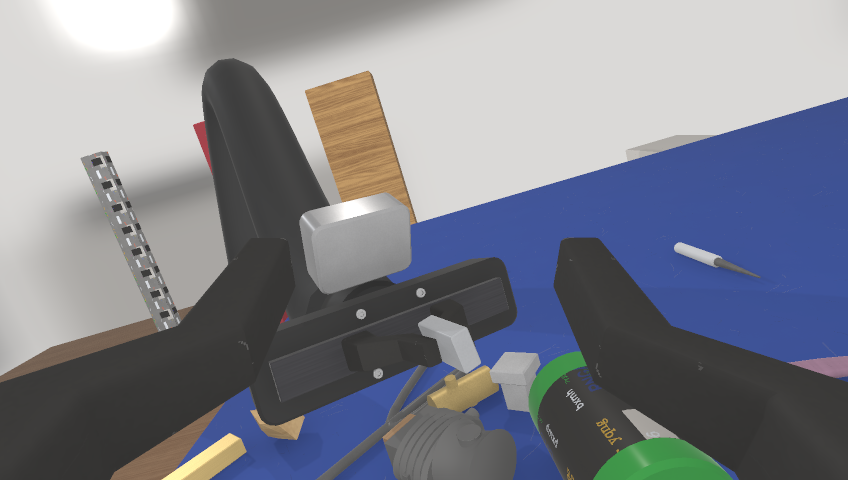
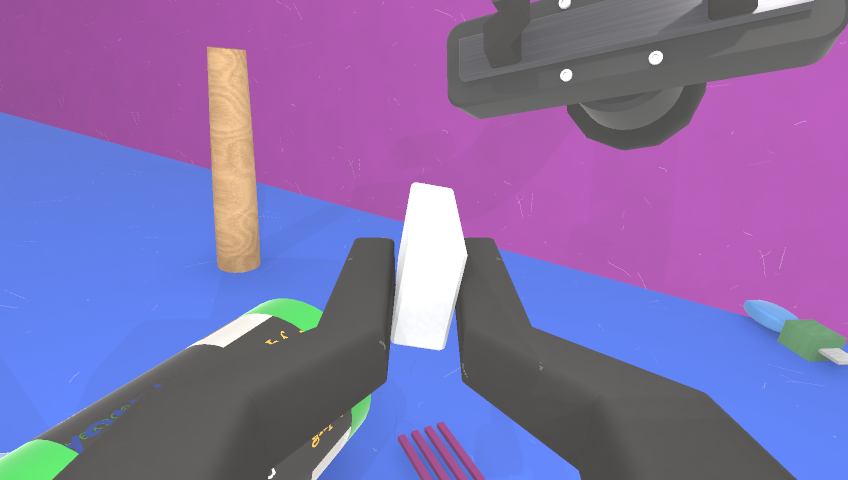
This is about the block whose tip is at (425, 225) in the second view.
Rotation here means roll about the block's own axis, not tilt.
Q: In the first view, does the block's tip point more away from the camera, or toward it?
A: toward
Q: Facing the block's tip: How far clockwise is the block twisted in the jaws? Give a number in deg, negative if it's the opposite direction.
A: -10
